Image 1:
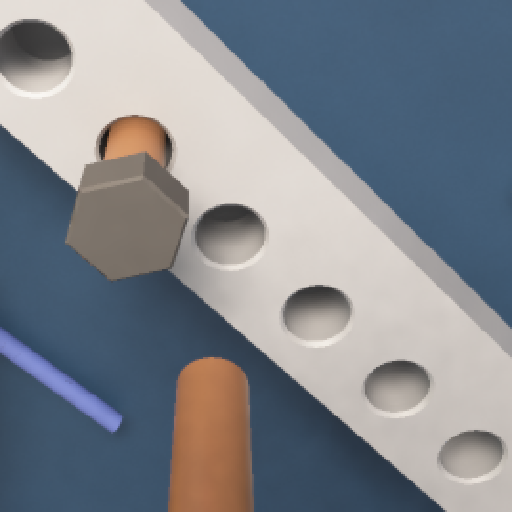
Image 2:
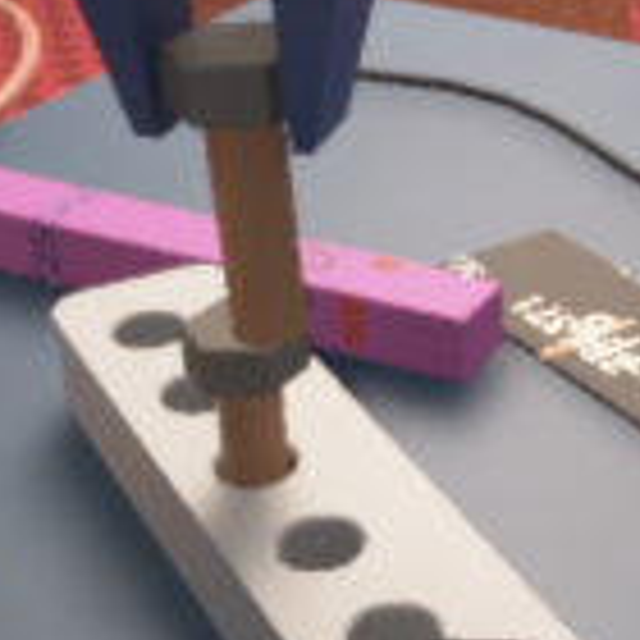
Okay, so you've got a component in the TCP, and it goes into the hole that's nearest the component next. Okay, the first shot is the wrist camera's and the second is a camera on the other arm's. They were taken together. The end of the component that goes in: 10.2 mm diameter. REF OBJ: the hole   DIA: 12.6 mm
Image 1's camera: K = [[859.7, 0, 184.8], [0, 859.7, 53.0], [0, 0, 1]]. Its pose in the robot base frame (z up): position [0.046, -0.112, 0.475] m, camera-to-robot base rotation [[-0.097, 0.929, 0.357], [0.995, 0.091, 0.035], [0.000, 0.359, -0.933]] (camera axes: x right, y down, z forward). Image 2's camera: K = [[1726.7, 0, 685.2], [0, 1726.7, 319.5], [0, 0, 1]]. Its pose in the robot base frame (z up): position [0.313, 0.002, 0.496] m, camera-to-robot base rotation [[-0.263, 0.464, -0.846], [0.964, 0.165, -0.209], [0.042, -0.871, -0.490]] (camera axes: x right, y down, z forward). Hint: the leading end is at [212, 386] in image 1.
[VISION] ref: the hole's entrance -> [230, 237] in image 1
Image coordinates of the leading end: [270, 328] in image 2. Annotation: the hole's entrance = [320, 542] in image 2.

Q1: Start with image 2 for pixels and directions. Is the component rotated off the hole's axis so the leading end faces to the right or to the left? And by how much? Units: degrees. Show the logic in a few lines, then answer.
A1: Leading end at [270, 328]
30 mm back along its center line: [243, 119]
If it were straight, that would be at [252, 120]
The difference has a component of 9.0 px to the left
At about 8.21 px/mm, that's 9.0 / 8.21 = 1.1 mm
Its tail end leans asin(1.1 / 30) = 2° that way, so its leading end points to the right
Answer: Right, 2°
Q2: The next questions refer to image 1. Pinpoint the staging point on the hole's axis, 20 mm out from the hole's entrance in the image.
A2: [236, 308]
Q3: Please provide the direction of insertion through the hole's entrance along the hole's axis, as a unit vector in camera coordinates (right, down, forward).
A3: [0.00, -0.36, 0.93]
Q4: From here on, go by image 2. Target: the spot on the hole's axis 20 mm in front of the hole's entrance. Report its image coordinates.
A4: [311, 425]
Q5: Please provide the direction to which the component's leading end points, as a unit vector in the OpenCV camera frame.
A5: [0.00, 0.87, 0.49]
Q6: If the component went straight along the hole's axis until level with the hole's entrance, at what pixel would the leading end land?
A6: [289, 543]
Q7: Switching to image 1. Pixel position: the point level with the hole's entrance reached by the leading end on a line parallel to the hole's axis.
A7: [206, 243]
